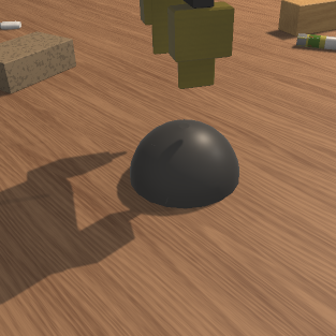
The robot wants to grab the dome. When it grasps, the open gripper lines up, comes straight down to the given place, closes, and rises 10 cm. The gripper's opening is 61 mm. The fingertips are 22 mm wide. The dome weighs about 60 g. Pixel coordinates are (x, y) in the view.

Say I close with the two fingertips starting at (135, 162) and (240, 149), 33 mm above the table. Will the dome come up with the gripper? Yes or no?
No
